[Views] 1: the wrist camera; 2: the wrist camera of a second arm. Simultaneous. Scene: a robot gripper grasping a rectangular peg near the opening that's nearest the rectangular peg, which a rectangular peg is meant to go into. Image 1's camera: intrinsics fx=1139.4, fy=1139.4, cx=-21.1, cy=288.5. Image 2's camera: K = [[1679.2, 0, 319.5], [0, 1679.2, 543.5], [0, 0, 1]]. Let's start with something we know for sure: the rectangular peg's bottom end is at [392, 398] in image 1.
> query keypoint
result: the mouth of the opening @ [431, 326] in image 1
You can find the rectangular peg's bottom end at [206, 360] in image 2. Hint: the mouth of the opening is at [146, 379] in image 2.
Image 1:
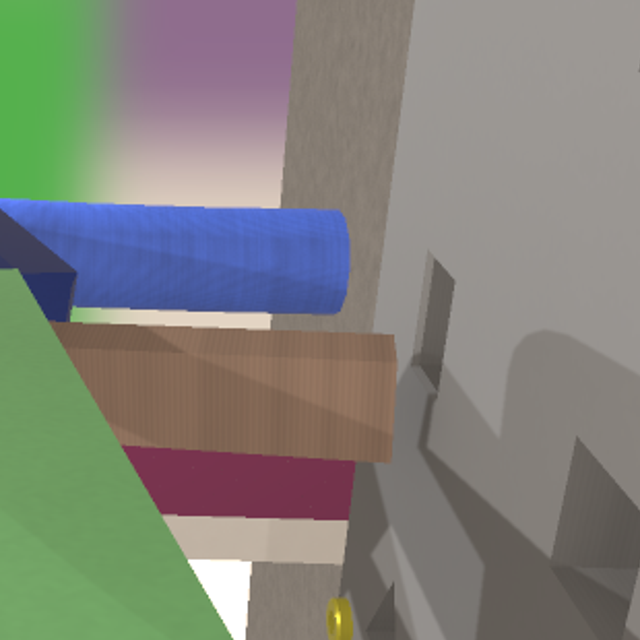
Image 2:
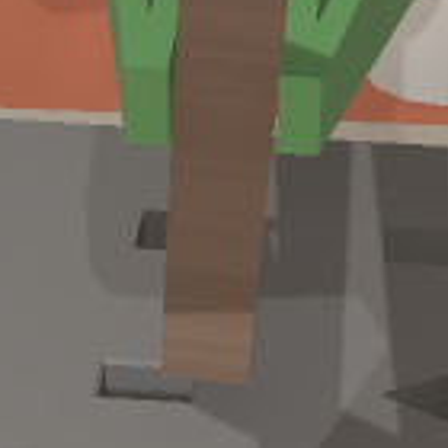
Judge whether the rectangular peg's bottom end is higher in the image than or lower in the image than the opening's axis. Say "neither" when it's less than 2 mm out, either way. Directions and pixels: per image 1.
Lower

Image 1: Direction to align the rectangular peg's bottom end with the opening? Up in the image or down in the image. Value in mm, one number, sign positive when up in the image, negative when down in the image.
7

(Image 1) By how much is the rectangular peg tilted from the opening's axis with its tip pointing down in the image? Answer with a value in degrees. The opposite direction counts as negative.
1

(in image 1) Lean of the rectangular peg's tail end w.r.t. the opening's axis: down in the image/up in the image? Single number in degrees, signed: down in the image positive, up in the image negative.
-1

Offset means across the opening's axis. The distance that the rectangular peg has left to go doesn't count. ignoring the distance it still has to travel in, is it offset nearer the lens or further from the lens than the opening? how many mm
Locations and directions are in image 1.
further from the lens, 2 mm

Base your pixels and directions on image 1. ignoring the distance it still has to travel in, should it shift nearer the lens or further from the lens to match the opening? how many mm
nearer the lens, 2 mm

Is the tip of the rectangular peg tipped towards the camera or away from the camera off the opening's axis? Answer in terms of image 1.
Towards
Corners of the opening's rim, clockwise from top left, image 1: [428, 256], [452, 284], [434, 397], [413, 364]
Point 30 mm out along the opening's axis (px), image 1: [114, 320]
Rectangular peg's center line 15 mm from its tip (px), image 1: [234, 389]
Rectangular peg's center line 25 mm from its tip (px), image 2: [218, 207]
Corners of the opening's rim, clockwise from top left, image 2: [105, 360], [195, 365], [189, 399], [97, 394]
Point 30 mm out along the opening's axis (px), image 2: [141, 163]
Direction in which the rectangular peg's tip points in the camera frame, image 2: [-0.11, 0.60, 0.79]
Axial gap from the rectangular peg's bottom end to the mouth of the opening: 3 mm
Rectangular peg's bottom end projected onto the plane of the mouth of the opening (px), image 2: [206, 380]
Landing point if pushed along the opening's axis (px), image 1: [423, 399]
